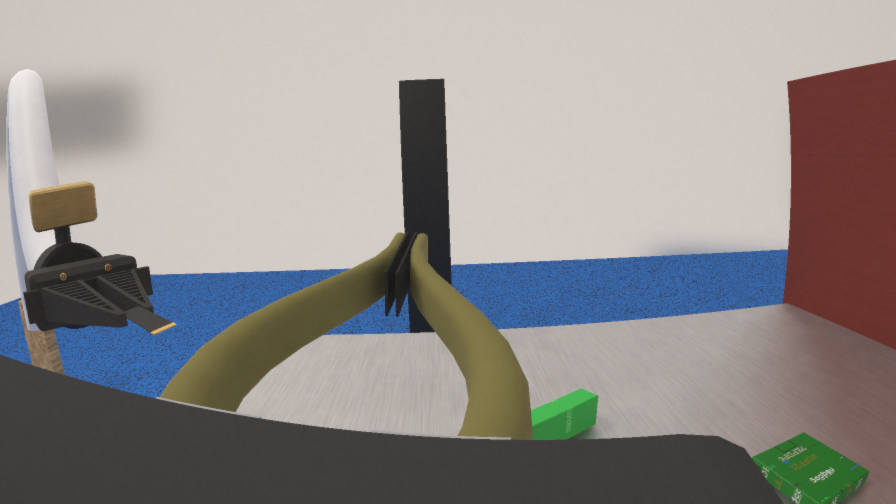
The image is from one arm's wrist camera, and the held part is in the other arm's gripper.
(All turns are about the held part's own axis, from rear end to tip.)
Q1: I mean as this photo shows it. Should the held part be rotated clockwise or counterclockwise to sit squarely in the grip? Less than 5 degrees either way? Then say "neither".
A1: clockwise

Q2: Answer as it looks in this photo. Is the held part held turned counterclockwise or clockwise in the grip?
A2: counterclockwise

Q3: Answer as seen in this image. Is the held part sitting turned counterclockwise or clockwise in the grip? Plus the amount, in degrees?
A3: counterclockwise, 8 degrees

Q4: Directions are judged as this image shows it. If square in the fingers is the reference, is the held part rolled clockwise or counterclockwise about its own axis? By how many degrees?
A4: counterclockwise, 8 degrees
